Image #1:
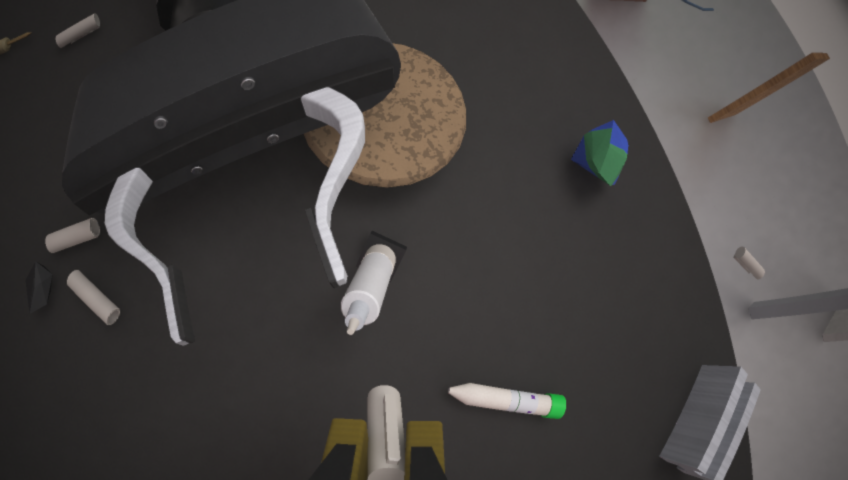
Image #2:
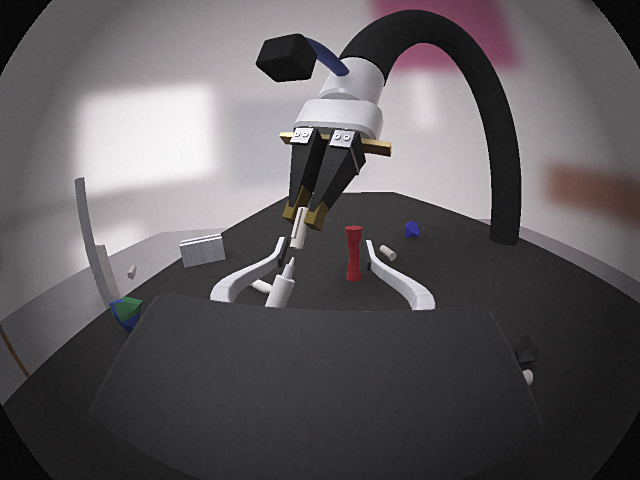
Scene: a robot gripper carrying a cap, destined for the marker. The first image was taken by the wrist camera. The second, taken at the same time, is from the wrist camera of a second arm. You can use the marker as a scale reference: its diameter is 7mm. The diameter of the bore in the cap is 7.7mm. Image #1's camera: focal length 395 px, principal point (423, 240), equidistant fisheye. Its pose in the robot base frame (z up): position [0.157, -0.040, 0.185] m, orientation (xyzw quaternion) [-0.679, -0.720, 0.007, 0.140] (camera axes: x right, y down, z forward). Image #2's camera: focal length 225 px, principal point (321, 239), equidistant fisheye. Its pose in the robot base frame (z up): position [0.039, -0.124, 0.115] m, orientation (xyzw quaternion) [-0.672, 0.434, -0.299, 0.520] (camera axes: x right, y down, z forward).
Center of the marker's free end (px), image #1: (350, 331)
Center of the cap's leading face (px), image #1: (383, 396)
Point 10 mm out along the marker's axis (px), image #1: (343, 349)
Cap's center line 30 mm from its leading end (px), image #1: (387, 469)
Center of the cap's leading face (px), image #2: (296, 248)
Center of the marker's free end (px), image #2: (293, 257)
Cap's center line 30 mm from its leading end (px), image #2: (304, 213)
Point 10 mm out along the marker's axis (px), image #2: (299, 244)
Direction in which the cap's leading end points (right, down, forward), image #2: [-0.22, 0.96, -0.18]
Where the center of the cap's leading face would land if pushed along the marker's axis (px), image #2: (292, 256)
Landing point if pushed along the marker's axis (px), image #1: (386, 382)

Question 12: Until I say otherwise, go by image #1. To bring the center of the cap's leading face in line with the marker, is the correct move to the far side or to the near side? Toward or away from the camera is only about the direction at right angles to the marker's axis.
Near side

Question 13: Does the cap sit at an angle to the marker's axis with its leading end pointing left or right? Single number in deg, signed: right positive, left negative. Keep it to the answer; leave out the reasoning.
-9

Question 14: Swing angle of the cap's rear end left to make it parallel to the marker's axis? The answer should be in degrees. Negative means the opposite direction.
9

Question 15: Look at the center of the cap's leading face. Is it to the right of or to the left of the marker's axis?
Right

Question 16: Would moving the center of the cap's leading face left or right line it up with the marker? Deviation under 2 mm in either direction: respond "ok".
Left

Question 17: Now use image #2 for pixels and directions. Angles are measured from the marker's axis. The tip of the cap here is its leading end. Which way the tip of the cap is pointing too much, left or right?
It points too much to the right.
